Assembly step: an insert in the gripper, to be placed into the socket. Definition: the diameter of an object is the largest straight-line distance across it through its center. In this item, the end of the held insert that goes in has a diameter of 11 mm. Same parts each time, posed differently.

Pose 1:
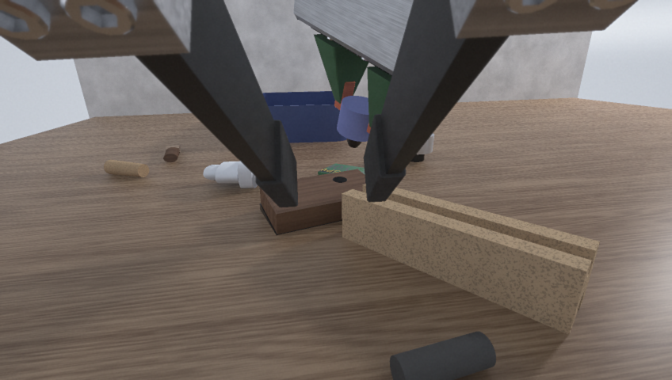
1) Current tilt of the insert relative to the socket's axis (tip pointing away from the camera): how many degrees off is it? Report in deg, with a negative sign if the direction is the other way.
12

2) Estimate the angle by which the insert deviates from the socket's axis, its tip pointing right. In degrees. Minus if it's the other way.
-9

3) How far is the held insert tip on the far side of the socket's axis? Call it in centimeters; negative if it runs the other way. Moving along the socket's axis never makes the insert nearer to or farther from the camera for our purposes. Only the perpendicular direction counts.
0.38

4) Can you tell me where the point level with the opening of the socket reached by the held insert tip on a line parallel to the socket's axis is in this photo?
[351, 178]

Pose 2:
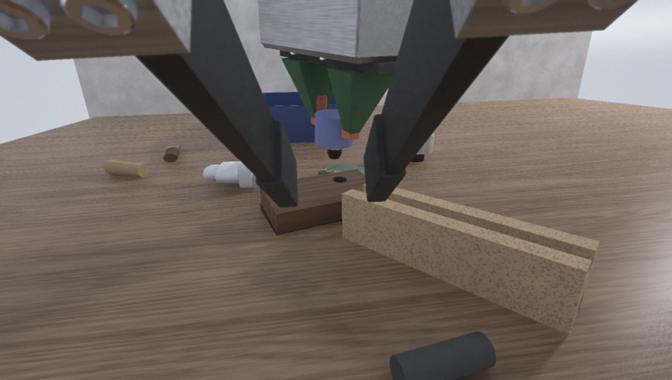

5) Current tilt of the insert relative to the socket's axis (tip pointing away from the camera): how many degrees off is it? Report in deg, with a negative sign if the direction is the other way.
0

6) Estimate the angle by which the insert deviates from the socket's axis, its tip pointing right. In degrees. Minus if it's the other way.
0

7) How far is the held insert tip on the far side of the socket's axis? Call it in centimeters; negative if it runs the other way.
-0.14

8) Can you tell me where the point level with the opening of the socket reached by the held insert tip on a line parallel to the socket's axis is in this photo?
[333, 180]

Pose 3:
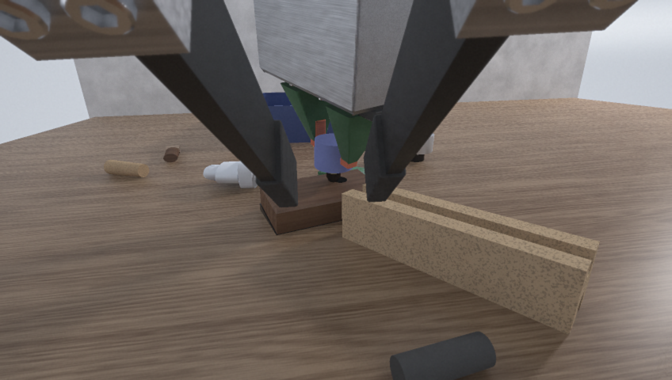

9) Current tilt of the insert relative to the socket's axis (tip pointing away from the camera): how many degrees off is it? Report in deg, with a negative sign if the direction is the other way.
0

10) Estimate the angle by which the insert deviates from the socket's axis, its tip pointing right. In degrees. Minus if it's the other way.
0

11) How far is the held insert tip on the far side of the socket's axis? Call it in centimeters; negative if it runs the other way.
-0.20

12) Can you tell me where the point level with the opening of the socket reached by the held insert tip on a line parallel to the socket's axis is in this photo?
[333, 180]

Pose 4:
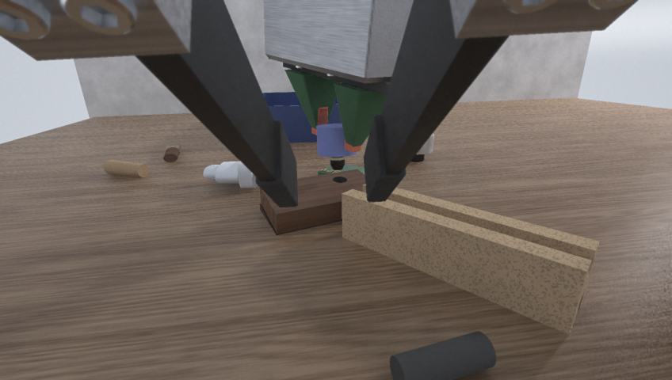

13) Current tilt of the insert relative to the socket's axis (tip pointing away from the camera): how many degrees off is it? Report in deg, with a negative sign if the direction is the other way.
-10

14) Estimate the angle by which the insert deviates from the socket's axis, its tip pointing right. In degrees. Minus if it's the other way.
4

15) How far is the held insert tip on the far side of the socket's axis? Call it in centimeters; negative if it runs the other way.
-0.12

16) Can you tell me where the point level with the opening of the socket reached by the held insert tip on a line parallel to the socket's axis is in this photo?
[337, 180]

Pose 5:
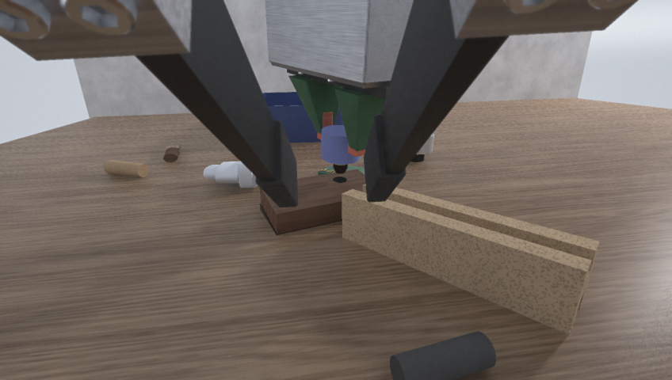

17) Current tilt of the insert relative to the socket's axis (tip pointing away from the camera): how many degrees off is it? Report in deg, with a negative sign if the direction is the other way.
0

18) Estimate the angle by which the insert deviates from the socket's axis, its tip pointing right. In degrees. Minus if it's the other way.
0

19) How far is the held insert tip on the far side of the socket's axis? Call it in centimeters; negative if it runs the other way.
0.00

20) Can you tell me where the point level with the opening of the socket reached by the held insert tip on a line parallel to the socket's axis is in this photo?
[339, 179]

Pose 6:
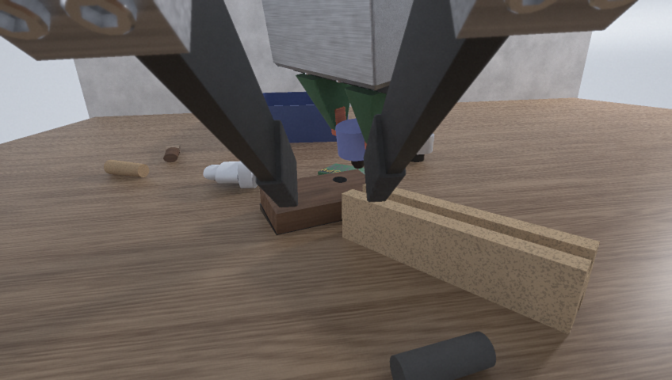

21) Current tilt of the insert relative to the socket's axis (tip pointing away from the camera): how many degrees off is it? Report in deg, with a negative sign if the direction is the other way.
6

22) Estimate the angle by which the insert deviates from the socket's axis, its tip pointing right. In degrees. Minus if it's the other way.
7

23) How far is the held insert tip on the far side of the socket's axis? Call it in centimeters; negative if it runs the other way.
-0.02

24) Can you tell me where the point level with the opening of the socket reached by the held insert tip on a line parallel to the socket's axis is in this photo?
[357, 180]

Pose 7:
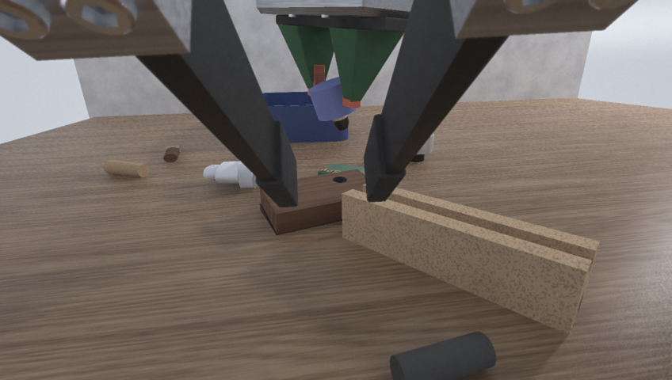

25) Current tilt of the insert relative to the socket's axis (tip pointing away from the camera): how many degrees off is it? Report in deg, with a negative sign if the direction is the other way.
2

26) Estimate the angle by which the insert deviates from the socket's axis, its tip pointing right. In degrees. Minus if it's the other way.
20

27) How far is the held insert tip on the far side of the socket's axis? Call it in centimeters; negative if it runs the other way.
-0.15

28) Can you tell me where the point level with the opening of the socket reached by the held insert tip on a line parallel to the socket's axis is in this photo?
[341, 180]

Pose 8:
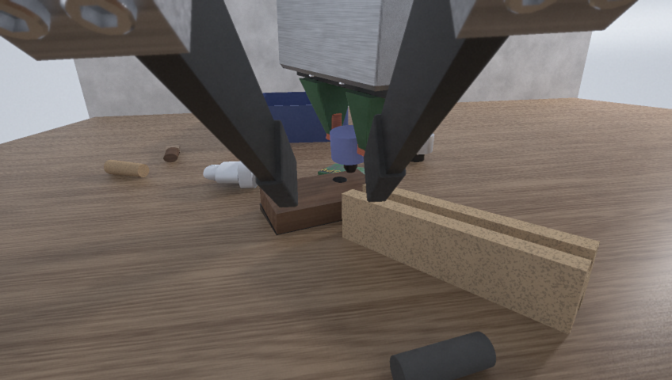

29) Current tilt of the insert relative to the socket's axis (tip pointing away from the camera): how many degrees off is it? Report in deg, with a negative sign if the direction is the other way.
4

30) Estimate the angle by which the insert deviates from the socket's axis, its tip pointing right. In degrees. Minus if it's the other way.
5

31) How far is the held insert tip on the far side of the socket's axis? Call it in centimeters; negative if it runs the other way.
0.82

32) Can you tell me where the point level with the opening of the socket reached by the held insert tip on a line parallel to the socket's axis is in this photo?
[350, 175]
